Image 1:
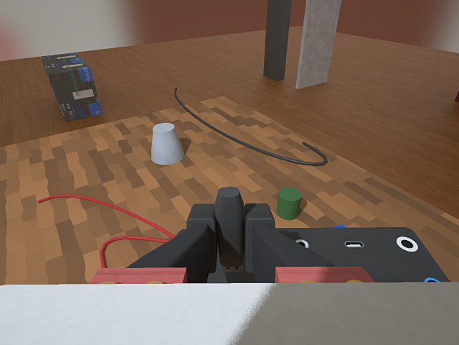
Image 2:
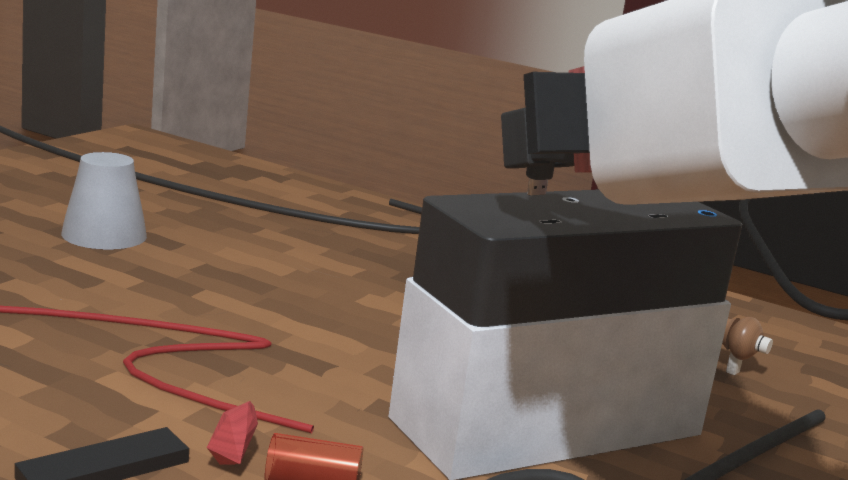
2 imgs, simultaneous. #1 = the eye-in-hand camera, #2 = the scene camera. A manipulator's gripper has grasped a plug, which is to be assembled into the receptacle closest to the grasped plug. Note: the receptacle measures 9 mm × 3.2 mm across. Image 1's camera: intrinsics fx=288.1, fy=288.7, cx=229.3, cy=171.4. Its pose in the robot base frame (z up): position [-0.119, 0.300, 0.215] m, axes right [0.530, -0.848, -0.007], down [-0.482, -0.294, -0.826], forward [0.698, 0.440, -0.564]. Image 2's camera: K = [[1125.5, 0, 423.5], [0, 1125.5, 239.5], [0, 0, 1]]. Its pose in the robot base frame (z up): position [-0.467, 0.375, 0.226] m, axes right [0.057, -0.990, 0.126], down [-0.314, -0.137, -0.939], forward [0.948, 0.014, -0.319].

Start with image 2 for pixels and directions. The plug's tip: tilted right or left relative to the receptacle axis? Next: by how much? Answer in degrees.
0 degrees
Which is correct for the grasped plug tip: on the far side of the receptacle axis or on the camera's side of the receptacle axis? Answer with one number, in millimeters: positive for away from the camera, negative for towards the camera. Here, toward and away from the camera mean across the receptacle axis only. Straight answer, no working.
-5
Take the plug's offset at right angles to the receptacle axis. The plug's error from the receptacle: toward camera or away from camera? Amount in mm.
Toward camera, 5 mm.
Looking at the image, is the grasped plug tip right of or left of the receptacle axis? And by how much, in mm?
Left, 7 mm
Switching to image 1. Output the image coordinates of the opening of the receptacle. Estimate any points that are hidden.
(251, 286)
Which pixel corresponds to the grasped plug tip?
(232, 270)
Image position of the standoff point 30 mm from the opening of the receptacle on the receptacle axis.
(254, 240)
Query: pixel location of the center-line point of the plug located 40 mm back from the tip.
(228, 199)
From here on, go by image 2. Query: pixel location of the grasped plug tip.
(536, 194)
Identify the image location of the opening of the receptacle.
(550, 221)
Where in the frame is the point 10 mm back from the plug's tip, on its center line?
(540, 169)
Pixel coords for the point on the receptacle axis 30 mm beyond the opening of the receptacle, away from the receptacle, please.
(563, 146)
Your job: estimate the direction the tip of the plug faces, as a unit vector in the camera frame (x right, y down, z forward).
[-0.11, 0.93, 0.36]
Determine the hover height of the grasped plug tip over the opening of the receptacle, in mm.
11 mm
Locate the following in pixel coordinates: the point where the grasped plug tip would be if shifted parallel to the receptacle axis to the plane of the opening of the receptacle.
(531, 222)
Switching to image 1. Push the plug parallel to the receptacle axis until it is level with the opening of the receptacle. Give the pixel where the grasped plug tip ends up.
(232, 286)
